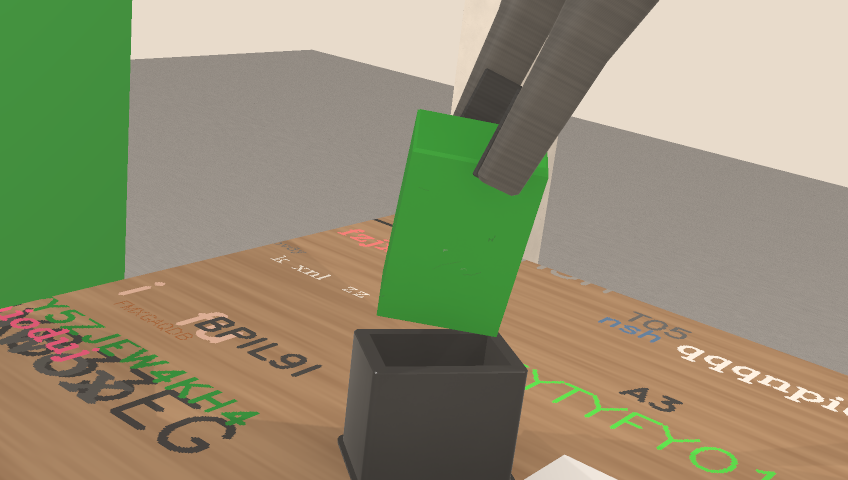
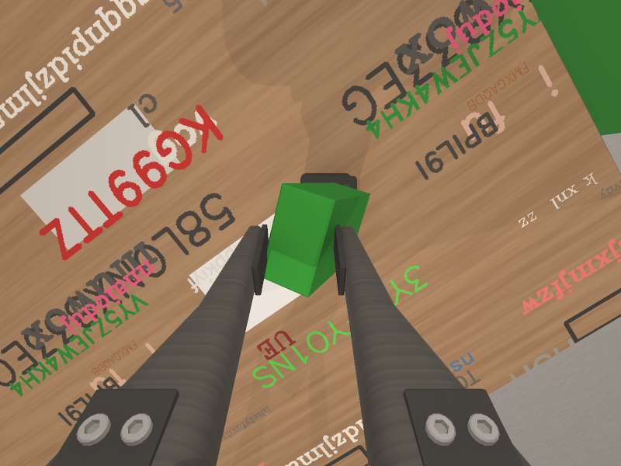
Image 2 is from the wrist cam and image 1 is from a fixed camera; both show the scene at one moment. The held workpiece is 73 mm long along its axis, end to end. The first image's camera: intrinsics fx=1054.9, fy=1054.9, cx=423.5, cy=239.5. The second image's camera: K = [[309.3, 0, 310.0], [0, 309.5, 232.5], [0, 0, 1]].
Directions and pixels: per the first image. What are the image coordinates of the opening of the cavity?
(439, 349)
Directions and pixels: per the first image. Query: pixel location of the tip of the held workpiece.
(438, 305)
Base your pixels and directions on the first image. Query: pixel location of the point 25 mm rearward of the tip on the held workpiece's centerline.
(452, 253)
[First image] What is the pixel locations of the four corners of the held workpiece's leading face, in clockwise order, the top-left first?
(384, 274), (494, 294), (493, 336), (378, 316)
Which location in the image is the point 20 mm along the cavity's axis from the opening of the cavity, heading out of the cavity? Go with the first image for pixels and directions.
(446, 297)
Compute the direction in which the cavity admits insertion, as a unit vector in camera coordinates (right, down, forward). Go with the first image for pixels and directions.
[-0.11, 0.94, 0.31]
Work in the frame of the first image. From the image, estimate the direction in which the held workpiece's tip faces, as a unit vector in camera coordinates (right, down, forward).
[-0.18, 0.75, 0.63]
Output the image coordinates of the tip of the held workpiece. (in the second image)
(342, 221)
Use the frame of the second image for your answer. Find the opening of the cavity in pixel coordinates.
(328, 218)
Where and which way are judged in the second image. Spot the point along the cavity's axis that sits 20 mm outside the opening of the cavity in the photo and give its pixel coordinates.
(330, 222)
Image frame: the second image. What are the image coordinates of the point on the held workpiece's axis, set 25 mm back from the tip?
(330, 226)
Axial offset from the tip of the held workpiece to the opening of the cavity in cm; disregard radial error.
1.38 cm
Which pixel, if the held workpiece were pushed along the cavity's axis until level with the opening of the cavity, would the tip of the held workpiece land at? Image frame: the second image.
(340, 217)
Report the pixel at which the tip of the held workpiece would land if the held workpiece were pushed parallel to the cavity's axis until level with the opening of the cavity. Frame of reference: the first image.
(433, 340)
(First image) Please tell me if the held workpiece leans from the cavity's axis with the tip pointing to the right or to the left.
Left
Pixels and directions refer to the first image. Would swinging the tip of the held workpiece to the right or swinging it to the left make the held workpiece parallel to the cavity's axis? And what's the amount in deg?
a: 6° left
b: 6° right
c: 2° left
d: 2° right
b
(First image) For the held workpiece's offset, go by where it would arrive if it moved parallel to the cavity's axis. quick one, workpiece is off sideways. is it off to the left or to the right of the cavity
to the left
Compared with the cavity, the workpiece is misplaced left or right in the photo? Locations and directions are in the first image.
Left
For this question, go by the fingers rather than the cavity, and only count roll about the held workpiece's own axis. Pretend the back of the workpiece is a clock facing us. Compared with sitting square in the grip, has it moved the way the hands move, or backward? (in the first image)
It has moved the way the hands move, 16°.
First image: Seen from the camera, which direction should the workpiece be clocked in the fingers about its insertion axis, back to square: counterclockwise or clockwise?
counterclockwise
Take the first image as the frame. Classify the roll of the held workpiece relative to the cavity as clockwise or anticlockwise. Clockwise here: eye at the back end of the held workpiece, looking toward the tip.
Clockwise
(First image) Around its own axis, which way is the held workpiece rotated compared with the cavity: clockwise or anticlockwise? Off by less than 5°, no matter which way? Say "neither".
Clockwise
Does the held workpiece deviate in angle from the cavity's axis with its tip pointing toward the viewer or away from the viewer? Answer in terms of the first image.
Away
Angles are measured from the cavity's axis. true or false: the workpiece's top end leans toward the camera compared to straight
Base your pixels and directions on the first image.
true
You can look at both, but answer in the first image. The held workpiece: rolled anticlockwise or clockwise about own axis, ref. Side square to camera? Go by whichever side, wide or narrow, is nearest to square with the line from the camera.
Anticlockwise
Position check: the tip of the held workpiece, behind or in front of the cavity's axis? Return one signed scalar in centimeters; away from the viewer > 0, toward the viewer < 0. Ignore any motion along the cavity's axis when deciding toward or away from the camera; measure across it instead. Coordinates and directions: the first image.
+0.72
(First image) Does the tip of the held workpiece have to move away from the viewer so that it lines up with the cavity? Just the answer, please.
No
